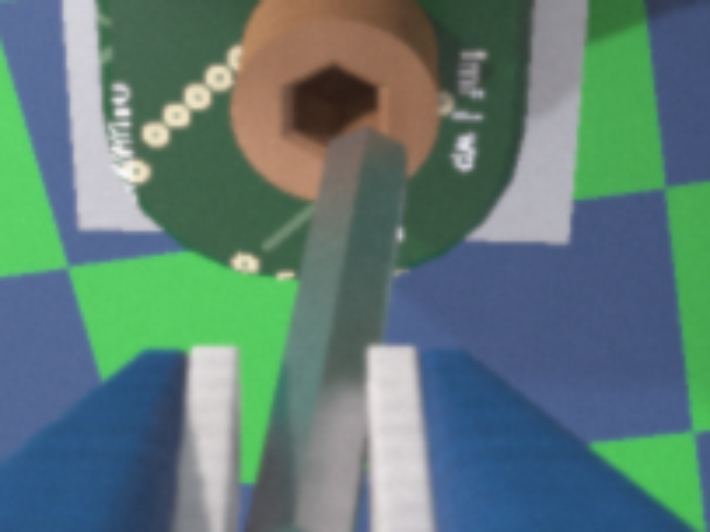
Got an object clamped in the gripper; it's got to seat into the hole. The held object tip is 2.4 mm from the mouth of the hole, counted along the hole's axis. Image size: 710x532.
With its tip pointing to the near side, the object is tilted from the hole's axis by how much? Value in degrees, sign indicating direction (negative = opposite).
6

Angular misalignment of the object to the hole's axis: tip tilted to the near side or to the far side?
near side

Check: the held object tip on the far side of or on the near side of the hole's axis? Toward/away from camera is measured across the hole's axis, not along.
far side

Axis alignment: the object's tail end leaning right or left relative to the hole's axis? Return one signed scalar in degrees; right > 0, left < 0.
-4

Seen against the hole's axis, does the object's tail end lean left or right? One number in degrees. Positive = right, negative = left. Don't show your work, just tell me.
-4
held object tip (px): [368, 159]
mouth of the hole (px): [334, 113]
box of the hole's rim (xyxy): [290, 71, 379, 155]
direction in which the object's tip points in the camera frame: [0.14, -0.53, 0.84]
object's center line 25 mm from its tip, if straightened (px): [355, 464]
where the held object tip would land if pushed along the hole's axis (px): [369, 138]
